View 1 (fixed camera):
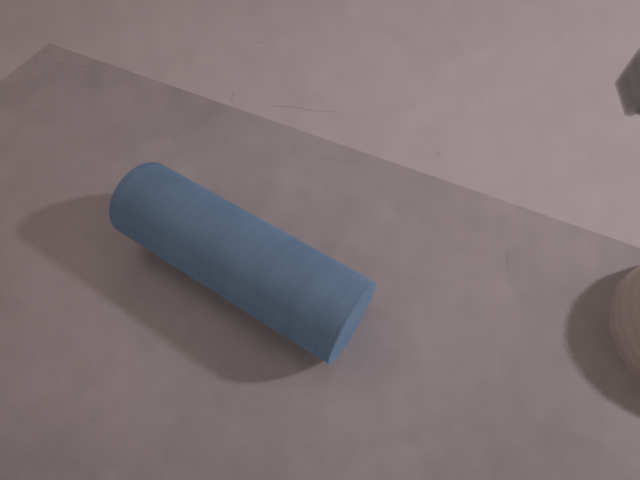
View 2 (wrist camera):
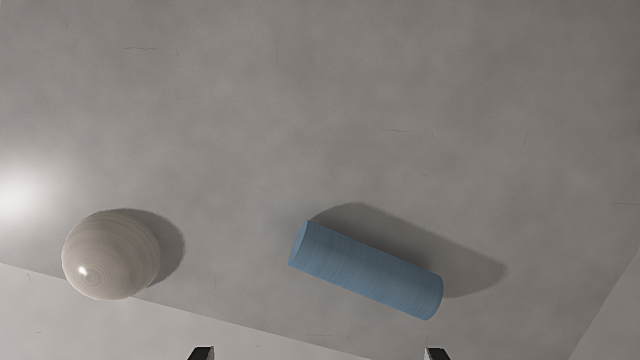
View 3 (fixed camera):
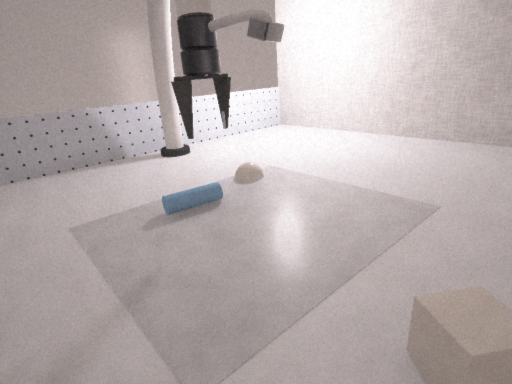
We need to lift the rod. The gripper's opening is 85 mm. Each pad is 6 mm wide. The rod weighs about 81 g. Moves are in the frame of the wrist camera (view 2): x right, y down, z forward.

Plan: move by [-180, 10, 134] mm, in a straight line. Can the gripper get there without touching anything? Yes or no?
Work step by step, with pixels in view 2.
Path of the gripper's tip: [319, 352] to [77, 286]
Height above the table: 128 mm to 4 mm
After 211 mm, a finger hits the dome at [143, 286].
Answer: No

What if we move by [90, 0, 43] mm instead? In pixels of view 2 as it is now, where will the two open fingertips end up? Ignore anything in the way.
[411, 315] and [576, 316]

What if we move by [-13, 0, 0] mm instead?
[182, 351] and [392, 352]
